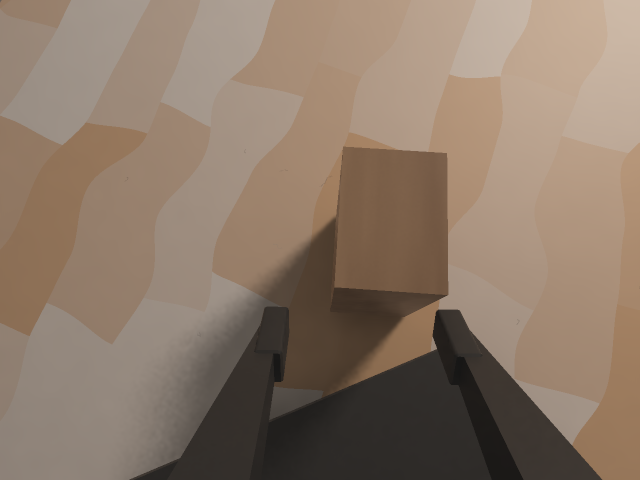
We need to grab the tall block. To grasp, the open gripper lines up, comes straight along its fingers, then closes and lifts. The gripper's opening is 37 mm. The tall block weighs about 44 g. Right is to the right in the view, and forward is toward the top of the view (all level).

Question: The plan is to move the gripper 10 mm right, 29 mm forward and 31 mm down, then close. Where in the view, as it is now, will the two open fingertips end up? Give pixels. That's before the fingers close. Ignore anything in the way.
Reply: [325, 242] and [433, 244]

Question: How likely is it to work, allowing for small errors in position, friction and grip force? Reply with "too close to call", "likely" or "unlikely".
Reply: likely
